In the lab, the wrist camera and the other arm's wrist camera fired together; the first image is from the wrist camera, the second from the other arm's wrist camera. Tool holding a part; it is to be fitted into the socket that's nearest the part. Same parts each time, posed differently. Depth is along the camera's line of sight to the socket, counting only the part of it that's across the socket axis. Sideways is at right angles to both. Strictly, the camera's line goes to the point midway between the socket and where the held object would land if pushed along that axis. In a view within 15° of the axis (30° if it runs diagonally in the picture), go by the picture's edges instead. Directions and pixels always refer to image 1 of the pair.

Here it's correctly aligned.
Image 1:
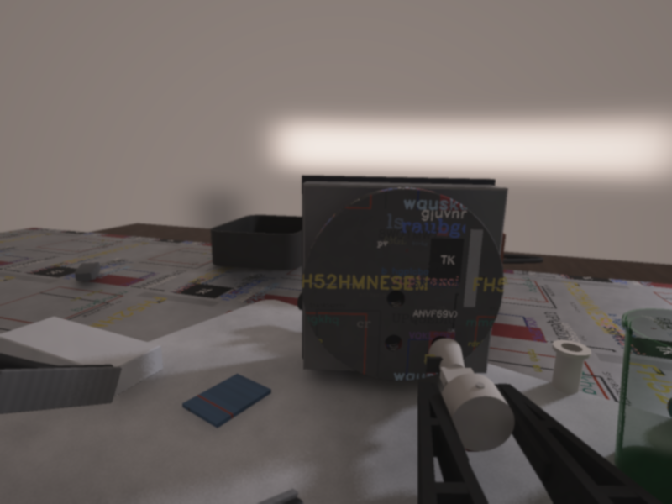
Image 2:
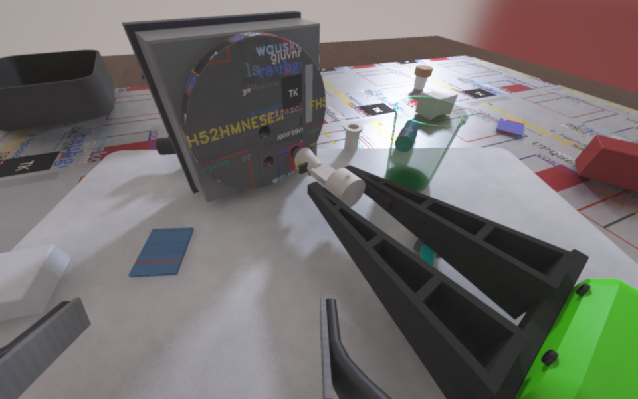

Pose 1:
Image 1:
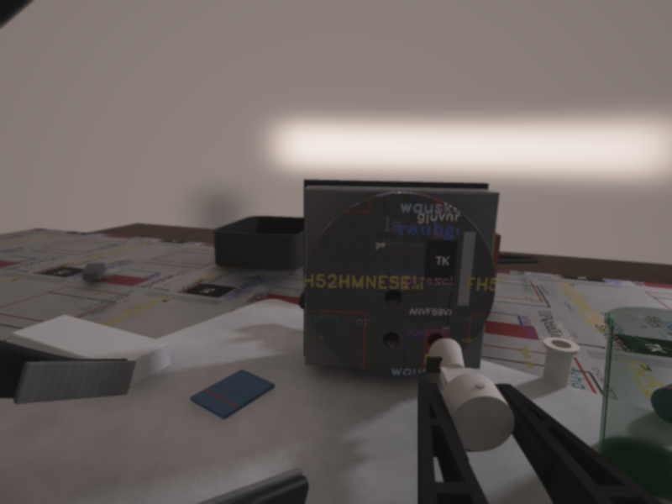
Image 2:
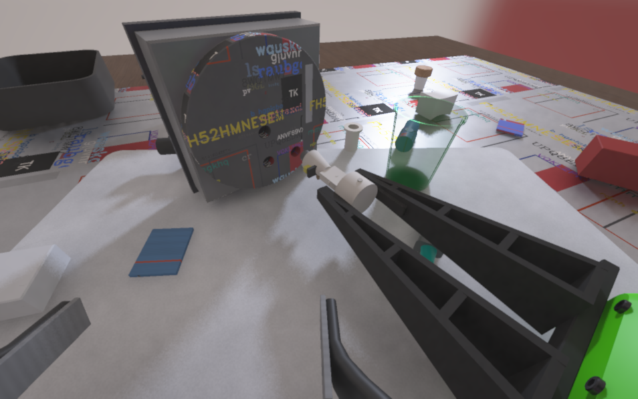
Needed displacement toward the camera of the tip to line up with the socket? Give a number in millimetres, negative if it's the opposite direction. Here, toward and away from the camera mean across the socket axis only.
-2.3

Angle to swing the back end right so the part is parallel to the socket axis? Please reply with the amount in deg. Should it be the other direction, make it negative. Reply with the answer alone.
0

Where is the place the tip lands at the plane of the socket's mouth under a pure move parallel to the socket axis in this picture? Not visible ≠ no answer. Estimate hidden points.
(435, 335)

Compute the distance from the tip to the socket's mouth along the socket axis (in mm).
10.7 mm

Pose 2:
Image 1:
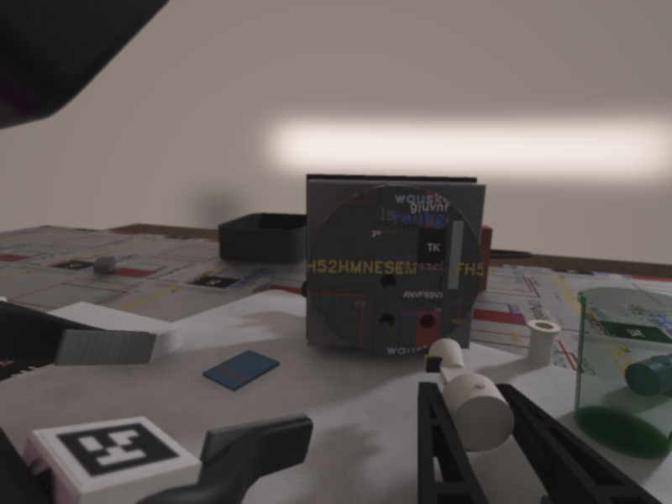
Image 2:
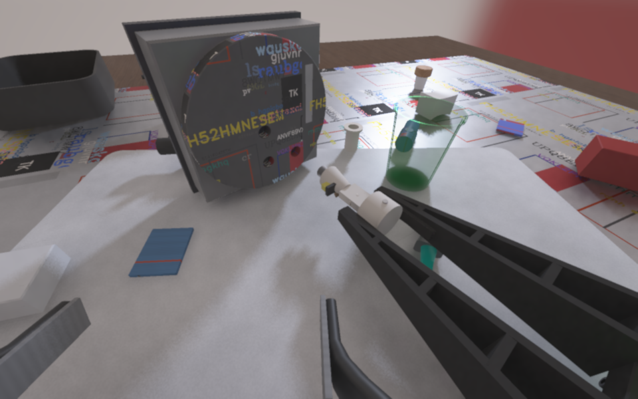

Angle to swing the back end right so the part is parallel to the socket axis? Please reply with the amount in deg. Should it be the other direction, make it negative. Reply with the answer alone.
0

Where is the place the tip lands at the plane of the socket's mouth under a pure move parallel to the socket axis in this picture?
(427, 321)

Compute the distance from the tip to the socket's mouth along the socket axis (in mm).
28.5 mm

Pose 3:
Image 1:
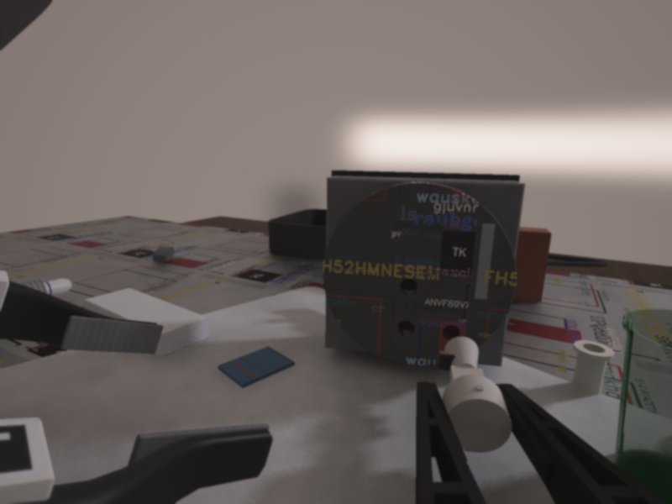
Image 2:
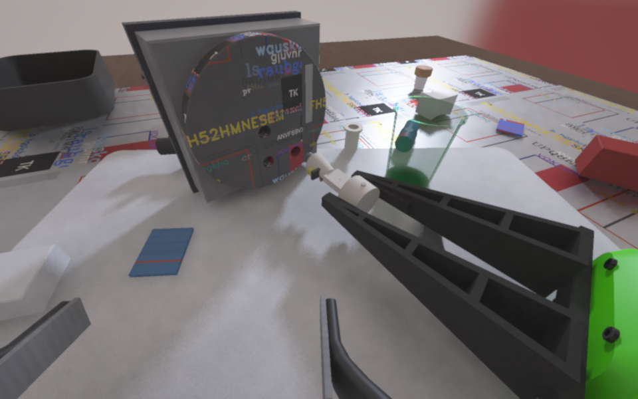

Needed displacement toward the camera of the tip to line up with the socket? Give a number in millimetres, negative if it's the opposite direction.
0.9

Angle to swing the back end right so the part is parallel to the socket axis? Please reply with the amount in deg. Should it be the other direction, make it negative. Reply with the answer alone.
0

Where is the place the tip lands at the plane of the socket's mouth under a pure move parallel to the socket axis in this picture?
(457, 333)

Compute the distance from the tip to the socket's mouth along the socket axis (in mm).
10.3 mm

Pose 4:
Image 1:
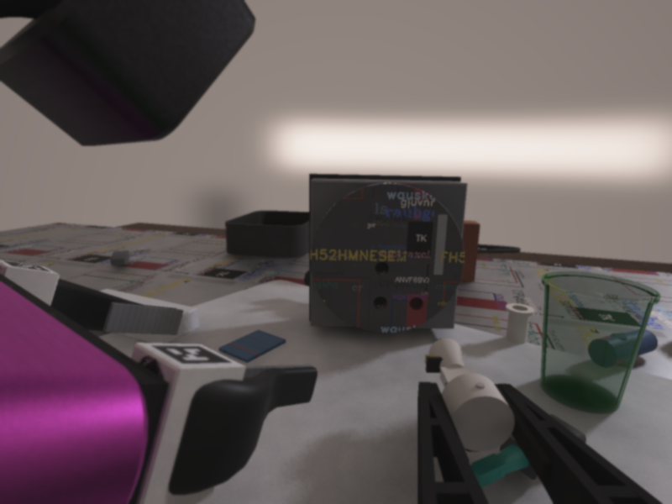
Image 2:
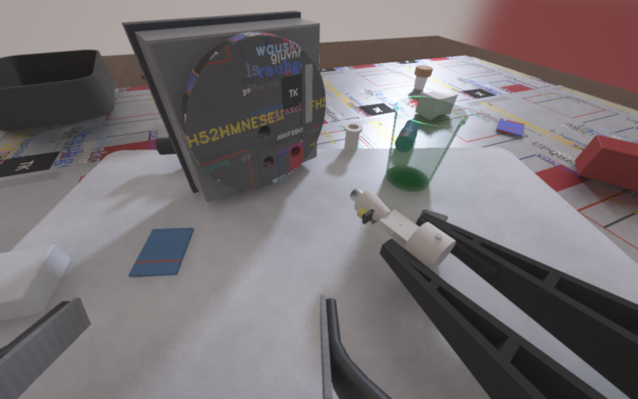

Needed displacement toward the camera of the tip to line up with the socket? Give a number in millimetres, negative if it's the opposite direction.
-0.6

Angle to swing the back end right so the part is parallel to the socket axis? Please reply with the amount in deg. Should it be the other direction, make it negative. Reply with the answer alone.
0

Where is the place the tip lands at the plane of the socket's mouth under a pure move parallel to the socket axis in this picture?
(417, 302)

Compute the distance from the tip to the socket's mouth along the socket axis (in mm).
57.8 mm

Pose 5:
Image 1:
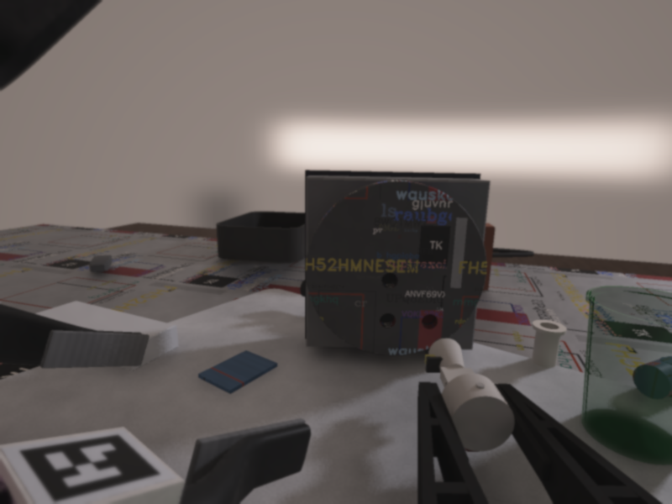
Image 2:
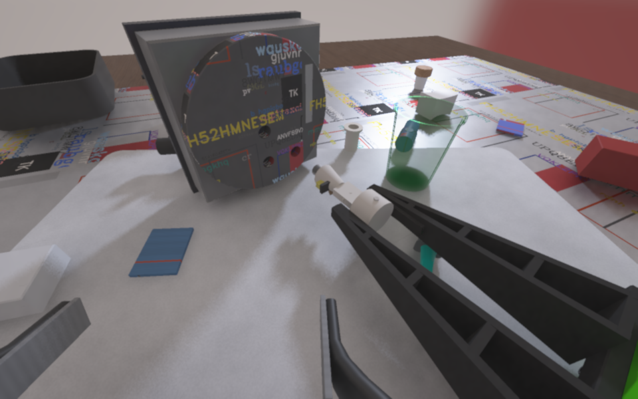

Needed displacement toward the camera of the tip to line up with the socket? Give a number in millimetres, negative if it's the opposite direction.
2.0

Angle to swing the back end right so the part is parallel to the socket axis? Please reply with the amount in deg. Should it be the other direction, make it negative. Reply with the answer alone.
0

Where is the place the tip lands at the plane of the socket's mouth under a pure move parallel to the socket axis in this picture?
(430, 325)

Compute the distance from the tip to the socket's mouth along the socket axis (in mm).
23.1 mm
